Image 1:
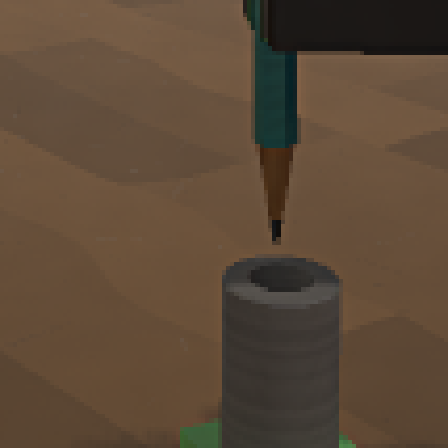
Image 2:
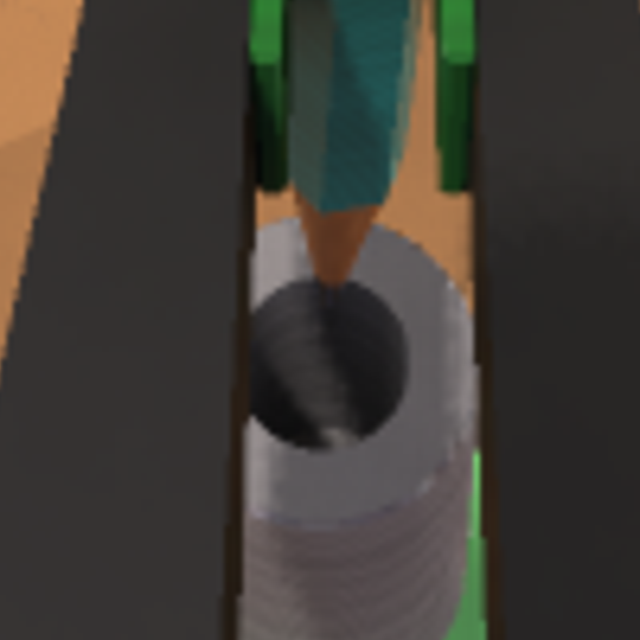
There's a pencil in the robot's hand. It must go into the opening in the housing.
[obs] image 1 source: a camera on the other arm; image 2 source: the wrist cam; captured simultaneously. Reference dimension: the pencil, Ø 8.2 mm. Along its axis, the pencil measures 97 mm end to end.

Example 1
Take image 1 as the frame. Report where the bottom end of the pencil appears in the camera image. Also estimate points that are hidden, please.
(275, 243)
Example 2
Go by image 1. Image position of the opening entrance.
(281, 278)
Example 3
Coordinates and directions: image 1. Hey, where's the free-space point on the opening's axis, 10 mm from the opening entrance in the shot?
(282, 225)
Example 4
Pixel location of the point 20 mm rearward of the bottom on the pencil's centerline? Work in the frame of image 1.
(275, 134)
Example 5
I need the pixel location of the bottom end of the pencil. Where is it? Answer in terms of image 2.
(328, 301)
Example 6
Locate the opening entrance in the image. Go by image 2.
(322, 360)
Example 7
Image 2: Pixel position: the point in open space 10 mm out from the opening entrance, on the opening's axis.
(320, 290)
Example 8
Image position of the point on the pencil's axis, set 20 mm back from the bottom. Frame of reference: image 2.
(342, 144)
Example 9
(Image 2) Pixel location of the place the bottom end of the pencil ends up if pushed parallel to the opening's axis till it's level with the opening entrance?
(329, 346)
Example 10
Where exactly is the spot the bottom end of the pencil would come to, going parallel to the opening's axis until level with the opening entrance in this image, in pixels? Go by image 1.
(275, 277)
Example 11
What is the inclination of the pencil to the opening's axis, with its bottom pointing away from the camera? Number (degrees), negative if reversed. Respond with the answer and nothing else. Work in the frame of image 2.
-0.1
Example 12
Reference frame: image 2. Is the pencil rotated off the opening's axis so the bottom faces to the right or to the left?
Left
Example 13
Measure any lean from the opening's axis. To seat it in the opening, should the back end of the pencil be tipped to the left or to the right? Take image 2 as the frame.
left
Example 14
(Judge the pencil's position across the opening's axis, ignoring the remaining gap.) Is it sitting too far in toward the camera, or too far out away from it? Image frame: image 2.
Too far out away from it
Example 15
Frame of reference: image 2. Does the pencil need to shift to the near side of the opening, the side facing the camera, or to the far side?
near
